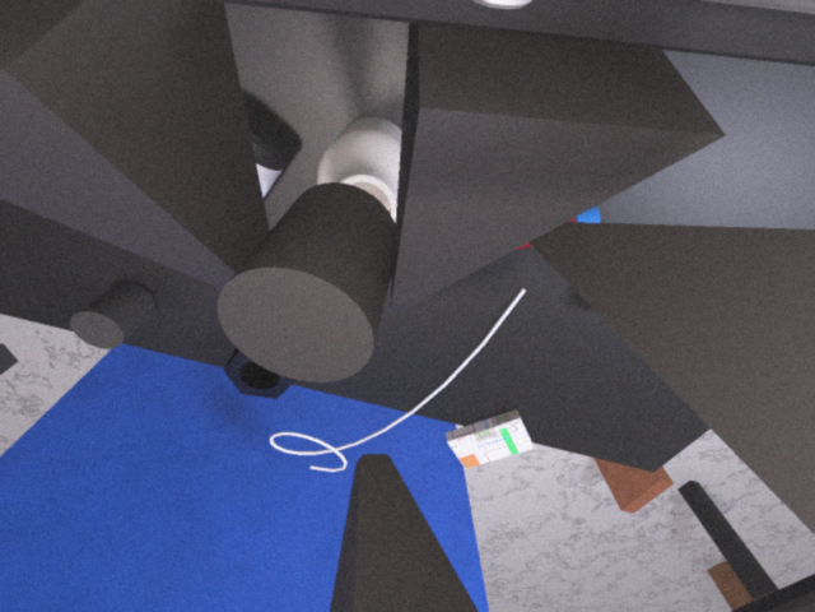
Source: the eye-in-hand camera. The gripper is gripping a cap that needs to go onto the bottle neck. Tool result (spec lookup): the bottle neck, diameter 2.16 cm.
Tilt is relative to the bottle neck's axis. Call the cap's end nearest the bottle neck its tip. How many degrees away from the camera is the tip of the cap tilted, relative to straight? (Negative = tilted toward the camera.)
-9°
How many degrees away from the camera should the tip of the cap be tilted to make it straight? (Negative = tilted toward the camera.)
9°
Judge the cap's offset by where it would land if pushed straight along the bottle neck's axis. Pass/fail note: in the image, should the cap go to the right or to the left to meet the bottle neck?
To the right
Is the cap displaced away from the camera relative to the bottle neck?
No
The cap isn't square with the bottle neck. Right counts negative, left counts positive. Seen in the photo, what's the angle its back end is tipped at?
5°
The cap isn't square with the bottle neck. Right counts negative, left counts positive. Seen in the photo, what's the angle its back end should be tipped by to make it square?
-5°
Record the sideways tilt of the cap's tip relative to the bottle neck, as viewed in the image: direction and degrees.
Right, 5°
